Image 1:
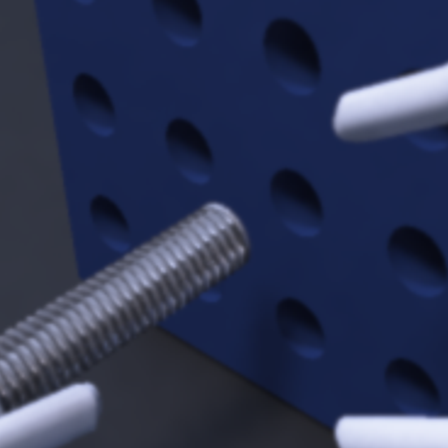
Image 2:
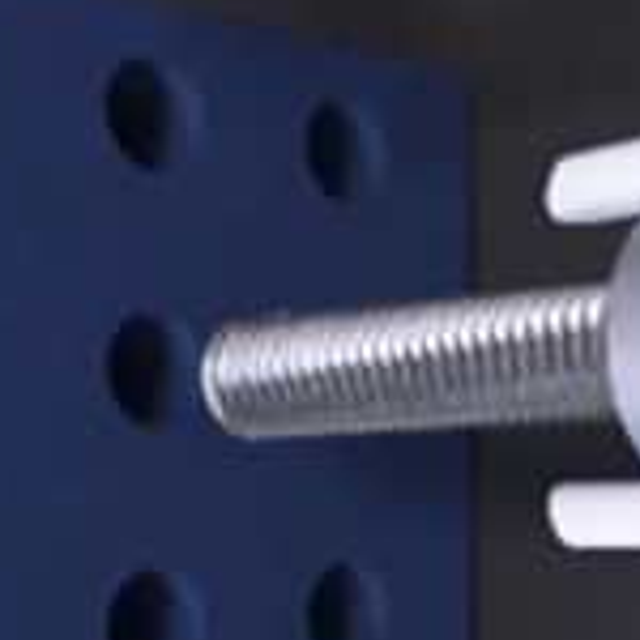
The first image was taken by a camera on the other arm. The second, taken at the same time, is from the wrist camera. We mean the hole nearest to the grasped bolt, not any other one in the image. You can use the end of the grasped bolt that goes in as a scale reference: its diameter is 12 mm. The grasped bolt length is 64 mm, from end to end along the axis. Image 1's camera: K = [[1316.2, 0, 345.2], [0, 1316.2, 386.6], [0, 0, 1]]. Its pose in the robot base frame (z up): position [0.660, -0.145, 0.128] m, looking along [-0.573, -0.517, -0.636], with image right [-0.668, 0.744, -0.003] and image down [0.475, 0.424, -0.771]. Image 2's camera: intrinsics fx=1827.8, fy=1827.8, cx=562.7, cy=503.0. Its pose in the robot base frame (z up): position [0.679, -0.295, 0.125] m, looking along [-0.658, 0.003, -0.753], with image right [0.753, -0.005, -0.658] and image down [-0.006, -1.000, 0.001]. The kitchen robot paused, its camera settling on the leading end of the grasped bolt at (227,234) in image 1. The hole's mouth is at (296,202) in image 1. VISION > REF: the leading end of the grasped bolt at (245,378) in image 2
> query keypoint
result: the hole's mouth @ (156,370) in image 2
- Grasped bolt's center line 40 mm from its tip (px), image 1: (36,357)
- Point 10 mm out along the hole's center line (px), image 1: (254,226)
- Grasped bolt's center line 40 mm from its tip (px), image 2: (564,354)
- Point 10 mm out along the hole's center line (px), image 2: (216,364)
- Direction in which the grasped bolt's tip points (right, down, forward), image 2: [-0.79, 0.01, 0.61]
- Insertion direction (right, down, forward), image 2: [-0.75, 0.01, 0.66]
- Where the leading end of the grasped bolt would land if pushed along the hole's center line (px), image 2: (155,385)
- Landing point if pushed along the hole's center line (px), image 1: (289,199)

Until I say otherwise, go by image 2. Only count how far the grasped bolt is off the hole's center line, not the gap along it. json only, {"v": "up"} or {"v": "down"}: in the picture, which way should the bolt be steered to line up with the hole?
{"v": "up"}

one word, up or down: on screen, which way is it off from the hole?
down

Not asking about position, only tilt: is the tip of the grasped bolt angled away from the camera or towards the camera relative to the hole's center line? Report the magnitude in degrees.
Towards, 3°

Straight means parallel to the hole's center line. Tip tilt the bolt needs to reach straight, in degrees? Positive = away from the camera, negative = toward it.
+3°

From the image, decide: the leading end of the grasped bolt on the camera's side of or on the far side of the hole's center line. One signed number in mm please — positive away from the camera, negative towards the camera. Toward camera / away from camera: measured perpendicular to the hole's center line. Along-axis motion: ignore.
-0.3

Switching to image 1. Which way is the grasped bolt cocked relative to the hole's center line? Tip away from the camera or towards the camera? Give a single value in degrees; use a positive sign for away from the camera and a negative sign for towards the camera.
-2
